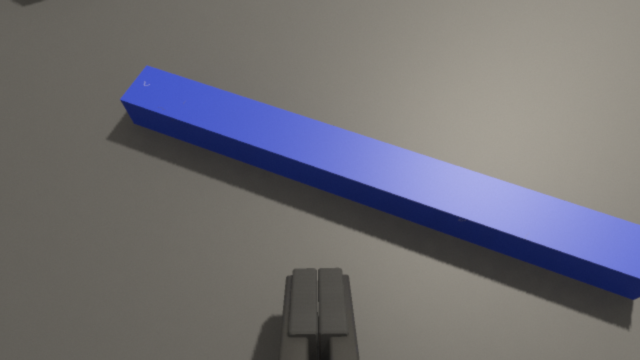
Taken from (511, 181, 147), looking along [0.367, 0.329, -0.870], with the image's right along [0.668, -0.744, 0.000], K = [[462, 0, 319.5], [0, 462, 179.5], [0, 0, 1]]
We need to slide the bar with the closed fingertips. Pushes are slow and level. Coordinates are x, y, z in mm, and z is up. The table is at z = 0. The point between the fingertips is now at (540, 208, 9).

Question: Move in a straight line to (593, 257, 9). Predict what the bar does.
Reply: It slides, and turns clockwise by about 20° (seen from above).

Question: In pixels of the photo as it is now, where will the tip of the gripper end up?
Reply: (315, 105)

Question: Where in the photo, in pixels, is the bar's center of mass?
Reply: (367, 171)

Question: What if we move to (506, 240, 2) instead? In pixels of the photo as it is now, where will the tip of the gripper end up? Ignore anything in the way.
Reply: (168, 312)
